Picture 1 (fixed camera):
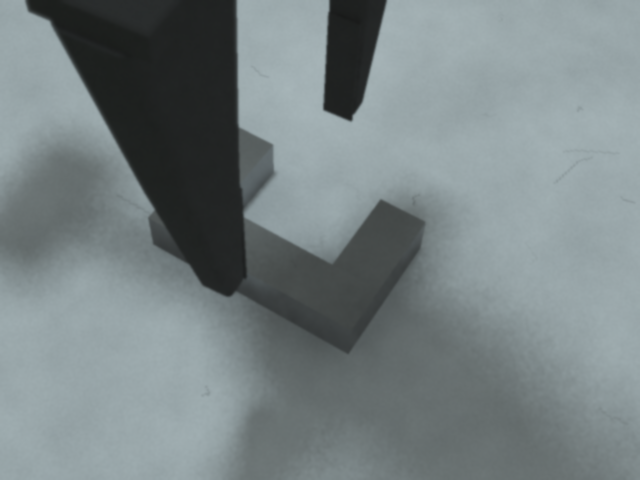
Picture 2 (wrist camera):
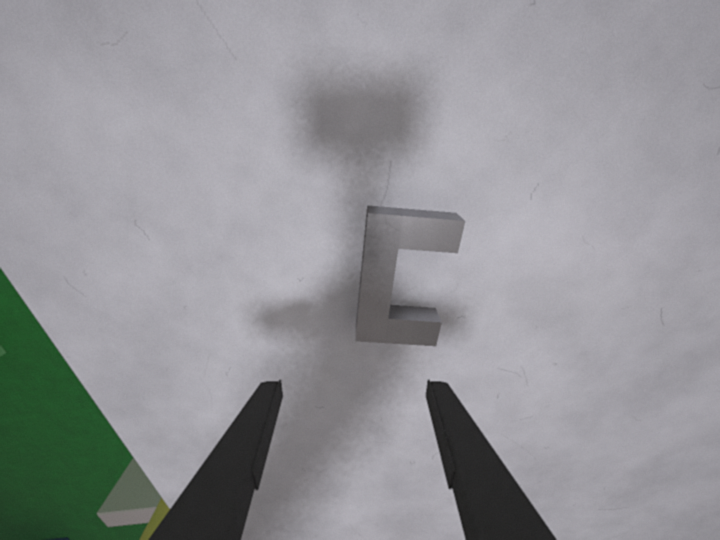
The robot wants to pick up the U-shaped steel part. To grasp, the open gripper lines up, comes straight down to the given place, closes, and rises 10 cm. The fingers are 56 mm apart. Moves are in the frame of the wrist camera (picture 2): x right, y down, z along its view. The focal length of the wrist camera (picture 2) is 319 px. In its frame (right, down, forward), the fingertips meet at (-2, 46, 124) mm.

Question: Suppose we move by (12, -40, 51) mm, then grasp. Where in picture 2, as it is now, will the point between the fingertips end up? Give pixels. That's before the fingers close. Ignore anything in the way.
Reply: (378, 281)

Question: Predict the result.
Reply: It's held firmly, and lifts cleanly.
